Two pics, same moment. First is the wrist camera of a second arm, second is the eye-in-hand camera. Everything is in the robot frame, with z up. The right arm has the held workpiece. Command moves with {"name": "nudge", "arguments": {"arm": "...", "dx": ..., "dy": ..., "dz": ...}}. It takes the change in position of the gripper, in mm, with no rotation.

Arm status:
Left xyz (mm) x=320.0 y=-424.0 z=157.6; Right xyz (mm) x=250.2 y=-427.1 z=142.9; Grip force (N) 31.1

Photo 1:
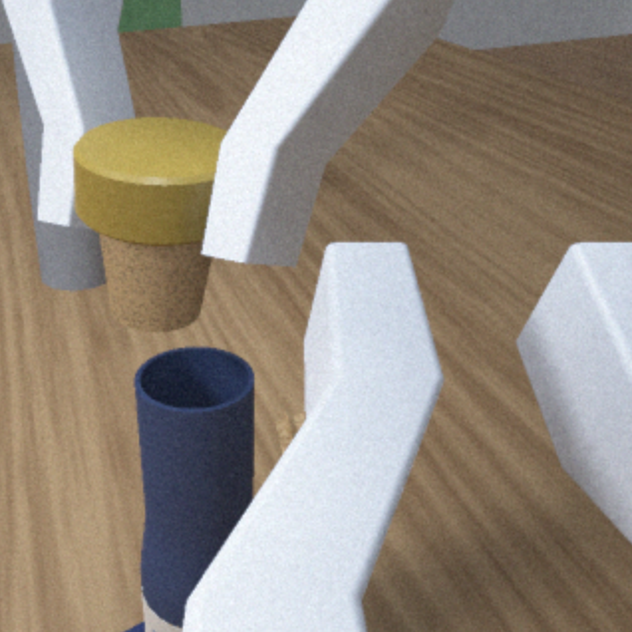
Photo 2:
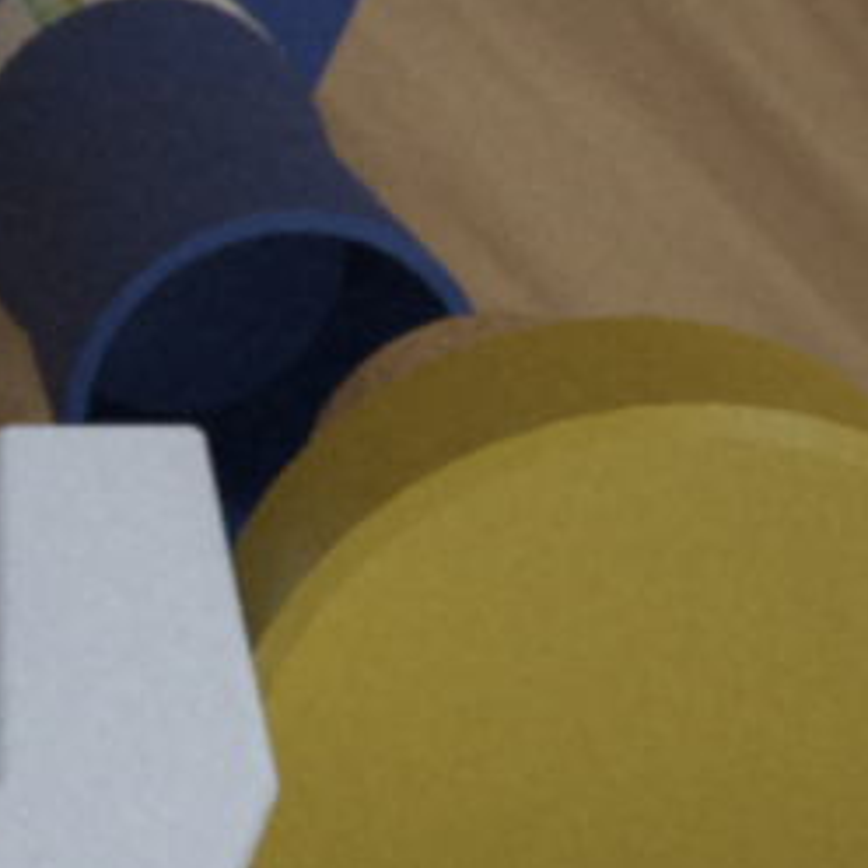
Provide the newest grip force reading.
31.1 N

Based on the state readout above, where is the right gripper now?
x=250.2 y=-427.1 z=142.9

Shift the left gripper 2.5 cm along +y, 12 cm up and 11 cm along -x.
{"name": "nudge", "arguments": {"arm": "left", "dx": -110.0, "dy": 25.0, "dz": 120.0}}
